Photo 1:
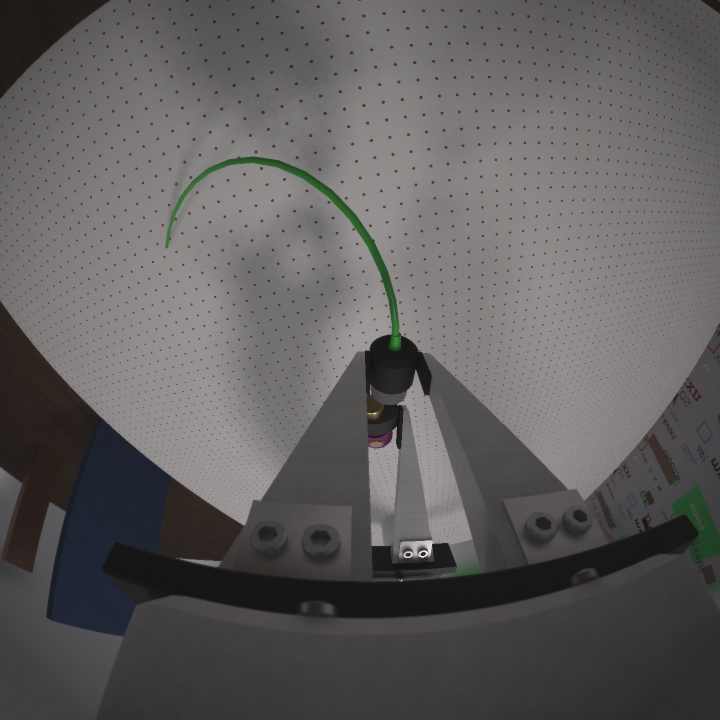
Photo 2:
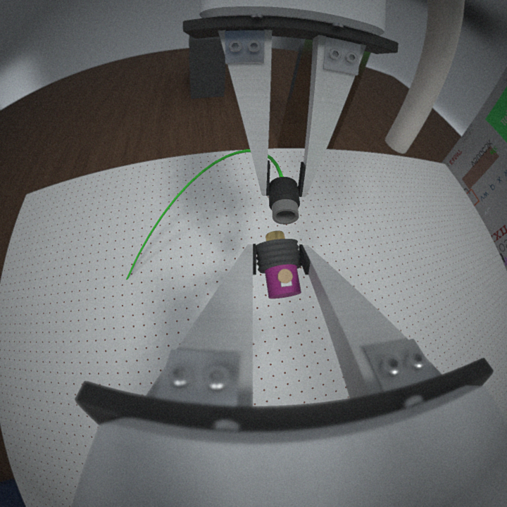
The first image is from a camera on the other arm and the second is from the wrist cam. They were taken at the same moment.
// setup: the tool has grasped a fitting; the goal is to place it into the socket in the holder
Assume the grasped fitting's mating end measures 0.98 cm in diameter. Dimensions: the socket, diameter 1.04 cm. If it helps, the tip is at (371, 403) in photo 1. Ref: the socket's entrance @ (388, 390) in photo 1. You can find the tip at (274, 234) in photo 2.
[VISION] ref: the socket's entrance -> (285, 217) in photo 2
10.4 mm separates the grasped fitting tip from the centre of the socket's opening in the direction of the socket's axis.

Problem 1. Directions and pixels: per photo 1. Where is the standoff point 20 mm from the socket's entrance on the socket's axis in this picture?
(384, 418)
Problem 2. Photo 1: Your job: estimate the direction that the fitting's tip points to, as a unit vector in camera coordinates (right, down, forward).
[-0.11, -0.60, -0.79]
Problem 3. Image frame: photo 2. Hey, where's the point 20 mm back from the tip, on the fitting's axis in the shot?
(281, 271)
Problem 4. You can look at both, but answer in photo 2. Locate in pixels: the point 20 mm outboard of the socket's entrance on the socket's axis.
(288, 250)
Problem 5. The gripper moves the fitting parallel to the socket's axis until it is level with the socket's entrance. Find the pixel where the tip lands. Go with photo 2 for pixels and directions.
(273, 218)
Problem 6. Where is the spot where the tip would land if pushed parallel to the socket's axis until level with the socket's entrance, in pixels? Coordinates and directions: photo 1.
(373, 388)
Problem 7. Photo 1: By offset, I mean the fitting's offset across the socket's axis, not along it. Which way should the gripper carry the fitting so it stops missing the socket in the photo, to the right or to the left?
It should carry it to the right.
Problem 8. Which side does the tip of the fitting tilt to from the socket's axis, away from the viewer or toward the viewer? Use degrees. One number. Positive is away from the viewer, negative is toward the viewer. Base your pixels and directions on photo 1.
-8
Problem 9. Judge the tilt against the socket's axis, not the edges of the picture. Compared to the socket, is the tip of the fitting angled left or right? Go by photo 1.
Left.
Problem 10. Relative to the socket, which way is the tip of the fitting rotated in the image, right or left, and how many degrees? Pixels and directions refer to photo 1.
Left, 7 degrees
